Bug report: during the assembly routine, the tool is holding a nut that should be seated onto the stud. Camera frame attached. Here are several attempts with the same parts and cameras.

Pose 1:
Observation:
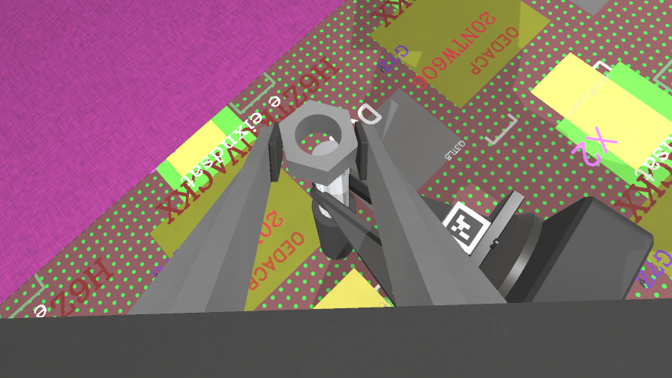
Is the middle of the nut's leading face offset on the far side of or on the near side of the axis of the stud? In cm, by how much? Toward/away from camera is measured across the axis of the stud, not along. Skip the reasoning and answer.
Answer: 0.12 cm to the near side
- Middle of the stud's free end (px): (329, 157)
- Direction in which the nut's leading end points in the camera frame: [-0.03, 0.38, 0.93]

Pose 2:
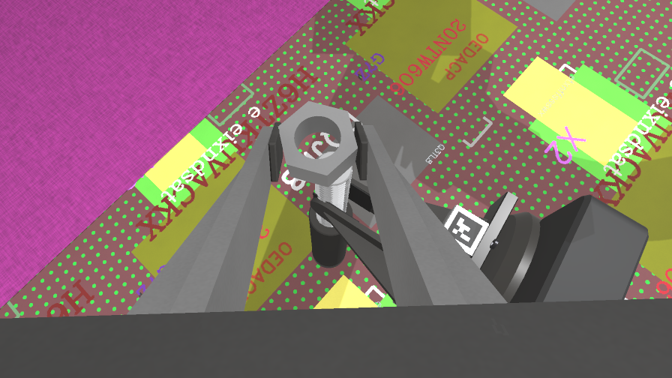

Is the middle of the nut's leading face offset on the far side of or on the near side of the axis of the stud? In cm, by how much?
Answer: 0.13 cm to the far side
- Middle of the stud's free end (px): (333, 167)
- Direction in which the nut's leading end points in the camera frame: [0.01, 0.30, 0.95]

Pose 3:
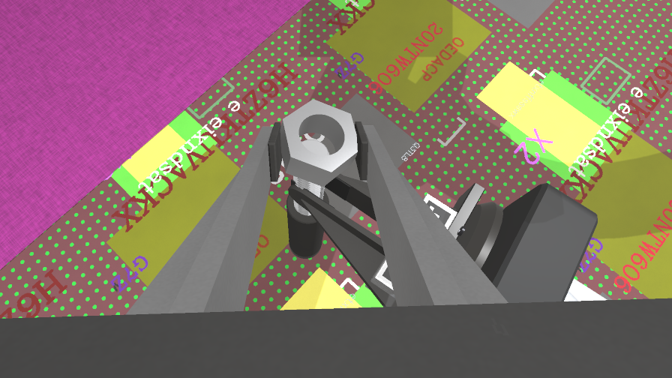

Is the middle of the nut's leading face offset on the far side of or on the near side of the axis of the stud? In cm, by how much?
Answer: 0.74 cm to the near side
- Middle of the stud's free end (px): (311, 154)
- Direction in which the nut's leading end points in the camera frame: [-0.24, 0.38, 0.89]

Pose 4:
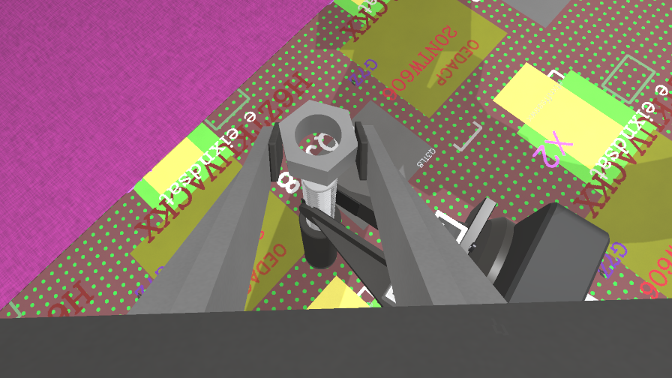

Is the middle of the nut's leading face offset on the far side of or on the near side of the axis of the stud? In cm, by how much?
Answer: 0.00 cm
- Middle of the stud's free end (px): (319, 175)
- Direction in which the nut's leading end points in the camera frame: [-0.03, 0.38, 0.93]

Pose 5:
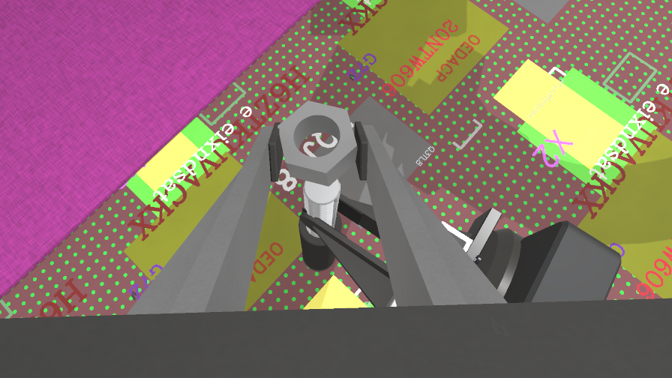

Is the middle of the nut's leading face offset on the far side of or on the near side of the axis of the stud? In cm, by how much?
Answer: 0.75 cm to the far side
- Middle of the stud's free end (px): (321, 186)
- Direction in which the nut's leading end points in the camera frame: [0.05, 0.34, 0.94]

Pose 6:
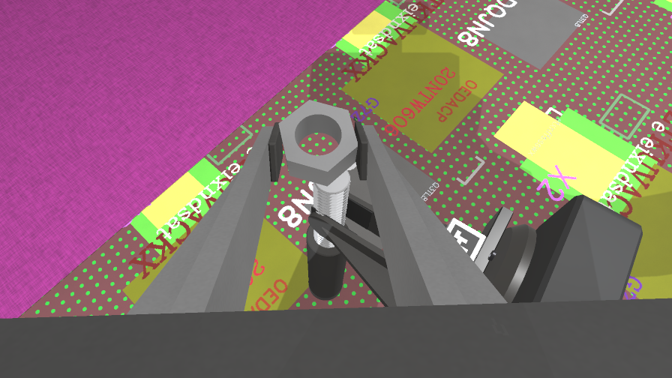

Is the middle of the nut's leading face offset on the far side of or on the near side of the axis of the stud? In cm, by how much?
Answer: 0.07 cm to the far side
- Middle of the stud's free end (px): (331, 177)
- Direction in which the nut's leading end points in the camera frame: [-0.03, 0.38, 0.93]

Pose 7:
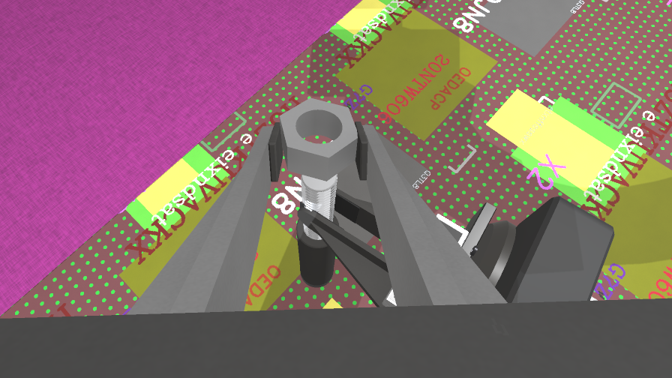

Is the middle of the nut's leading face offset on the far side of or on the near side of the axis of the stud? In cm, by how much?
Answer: 0.19 cm to the near side
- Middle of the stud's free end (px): (319, 175)
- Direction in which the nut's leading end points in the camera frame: [-0.08, 0.58, 0.81]

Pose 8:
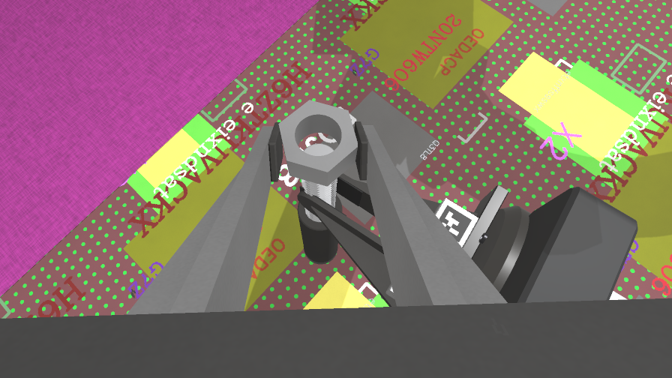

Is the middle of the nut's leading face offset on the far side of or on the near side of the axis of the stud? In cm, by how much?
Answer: 0.03 cm to the near side
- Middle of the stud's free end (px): (318, 160)
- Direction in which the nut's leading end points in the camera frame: [-0.03, 0.37, 0.93]
